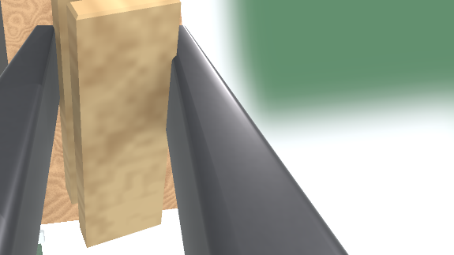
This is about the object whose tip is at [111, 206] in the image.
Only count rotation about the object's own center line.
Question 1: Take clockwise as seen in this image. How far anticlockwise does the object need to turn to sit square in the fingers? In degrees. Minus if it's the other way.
-20

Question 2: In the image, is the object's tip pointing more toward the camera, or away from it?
Away

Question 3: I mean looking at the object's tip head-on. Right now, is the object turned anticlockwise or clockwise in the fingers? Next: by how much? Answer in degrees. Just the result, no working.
20° clockwise
